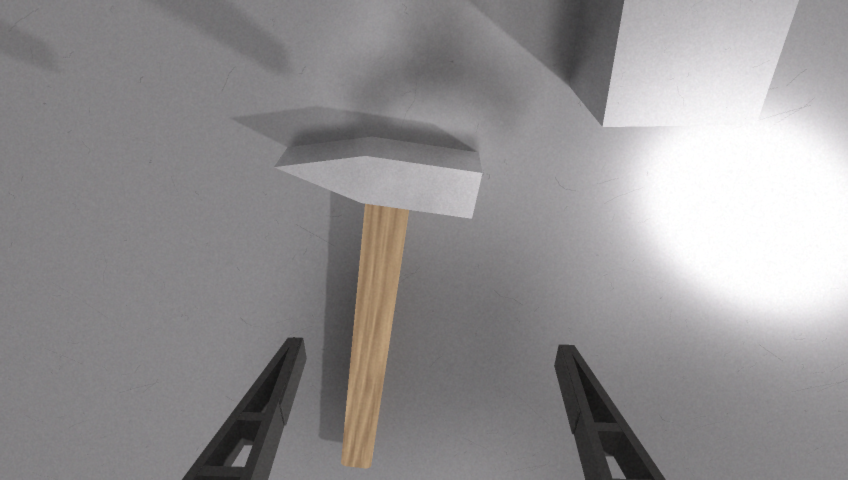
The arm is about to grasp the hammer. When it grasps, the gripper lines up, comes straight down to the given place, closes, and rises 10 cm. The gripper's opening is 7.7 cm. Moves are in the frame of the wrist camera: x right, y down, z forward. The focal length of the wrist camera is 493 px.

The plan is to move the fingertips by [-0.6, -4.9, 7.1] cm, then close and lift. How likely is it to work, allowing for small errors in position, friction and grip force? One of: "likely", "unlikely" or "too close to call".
likely

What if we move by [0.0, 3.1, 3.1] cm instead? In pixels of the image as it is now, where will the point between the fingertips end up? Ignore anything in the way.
[429, 417]

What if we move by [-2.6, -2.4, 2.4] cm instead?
[356, 269]

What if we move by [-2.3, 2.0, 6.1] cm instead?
[375, 366]
